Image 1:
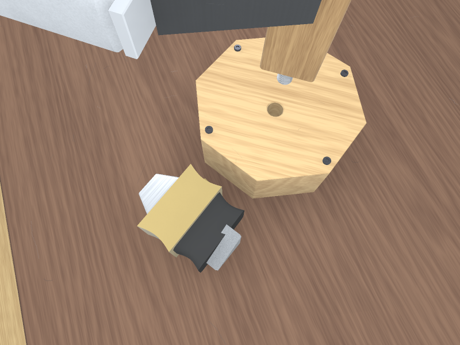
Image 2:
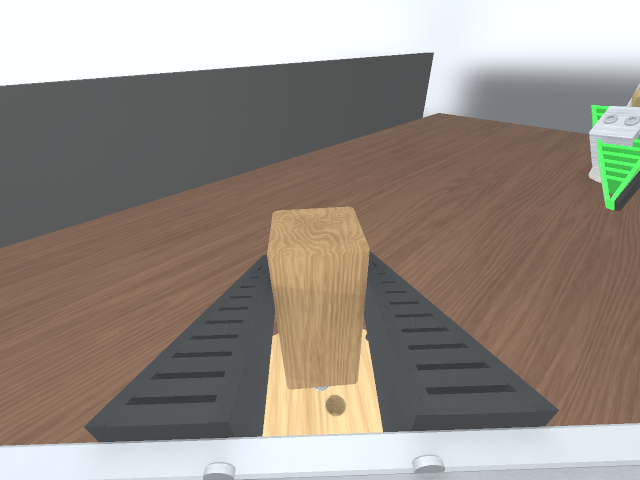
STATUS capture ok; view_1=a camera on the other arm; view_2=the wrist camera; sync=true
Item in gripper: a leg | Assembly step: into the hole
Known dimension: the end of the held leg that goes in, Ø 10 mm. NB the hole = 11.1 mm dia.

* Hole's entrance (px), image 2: (335, 404)
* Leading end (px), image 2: (320, 382)
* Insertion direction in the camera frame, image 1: [-0.01, 0.35, 0.94]
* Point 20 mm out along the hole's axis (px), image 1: (279, 92)
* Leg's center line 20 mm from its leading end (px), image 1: (291, 57)
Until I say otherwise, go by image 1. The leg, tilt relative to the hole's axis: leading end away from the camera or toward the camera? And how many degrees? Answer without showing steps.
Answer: 0 degrees
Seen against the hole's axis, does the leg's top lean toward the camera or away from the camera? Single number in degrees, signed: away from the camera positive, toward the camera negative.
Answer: 0
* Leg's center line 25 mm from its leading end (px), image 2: (319, 352)
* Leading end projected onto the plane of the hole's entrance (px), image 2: (321, 404)
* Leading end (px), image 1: (284, 78)
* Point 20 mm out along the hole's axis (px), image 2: (336, 386)
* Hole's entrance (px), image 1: (275, 109)
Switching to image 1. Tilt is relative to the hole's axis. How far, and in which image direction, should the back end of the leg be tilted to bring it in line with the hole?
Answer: 2° to the left
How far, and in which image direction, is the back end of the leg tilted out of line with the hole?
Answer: 2° to the right
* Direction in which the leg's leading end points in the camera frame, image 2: [0.02, 0.84, 0.54]
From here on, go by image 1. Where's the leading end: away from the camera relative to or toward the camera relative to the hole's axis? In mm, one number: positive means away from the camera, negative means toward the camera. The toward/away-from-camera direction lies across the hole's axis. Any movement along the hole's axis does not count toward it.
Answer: 8
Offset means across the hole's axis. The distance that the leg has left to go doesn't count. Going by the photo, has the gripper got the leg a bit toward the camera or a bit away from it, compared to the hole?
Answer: A bit away from the camera, 8 mm.
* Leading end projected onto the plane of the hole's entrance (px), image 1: (278, 99)
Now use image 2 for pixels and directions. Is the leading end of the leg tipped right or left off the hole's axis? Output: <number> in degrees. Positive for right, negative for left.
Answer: 0
